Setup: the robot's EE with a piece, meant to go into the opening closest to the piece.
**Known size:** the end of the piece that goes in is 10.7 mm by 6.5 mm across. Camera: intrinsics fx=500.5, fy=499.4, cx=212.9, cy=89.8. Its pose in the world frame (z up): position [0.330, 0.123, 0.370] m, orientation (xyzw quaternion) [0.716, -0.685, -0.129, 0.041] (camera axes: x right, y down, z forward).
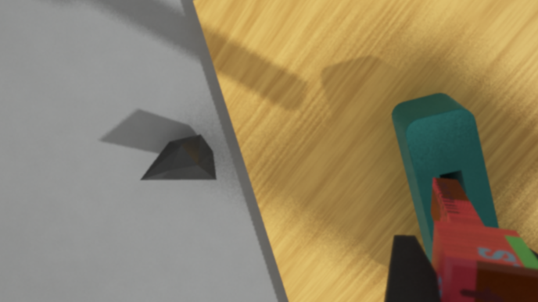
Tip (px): [443, 196]
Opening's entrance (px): [453, 187]
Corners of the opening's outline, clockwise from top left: [439, 174], [461, 170], [468, 200], [446, 205]
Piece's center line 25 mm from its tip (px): [456, 224]
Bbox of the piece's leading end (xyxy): [430, 177, 457, 215]
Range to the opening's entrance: 18.0 cm
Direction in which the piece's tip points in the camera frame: [0.31, -0.08, 0.95]
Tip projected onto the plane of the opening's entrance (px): [431, 178]
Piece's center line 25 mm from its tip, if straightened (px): [475, 240]

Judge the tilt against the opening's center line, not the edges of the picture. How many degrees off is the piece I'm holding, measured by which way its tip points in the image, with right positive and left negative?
11°

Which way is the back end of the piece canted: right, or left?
It's canted left.

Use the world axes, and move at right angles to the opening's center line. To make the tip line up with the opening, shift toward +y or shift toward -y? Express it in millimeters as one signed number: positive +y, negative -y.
-7.3

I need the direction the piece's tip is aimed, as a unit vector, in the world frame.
[-0.14, -0.20, -0.97]

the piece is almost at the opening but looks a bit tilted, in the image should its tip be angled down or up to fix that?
its tip should be angled up.

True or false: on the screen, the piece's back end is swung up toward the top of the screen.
True

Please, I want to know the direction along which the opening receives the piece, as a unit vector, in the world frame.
[0.00, 0.00, -1.00]

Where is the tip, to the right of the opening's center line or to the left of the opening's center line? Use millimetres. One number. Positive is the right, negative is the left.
-7.3

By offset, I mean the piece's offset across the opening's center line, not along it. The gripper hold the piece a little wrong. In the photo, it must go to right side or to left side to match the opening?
Right side

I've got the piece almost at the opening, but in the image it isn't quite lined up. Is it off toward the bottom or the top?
top

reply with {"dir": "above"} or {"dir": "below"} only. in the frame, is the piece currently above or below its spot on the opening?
{"dir": "above"}

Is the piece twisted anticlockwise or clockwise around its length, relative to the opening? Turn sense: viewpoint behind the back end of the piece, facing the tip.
Clockwise

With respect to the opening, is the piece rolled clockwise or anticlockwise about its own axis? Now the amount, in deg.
Clockwise, 17 degrees
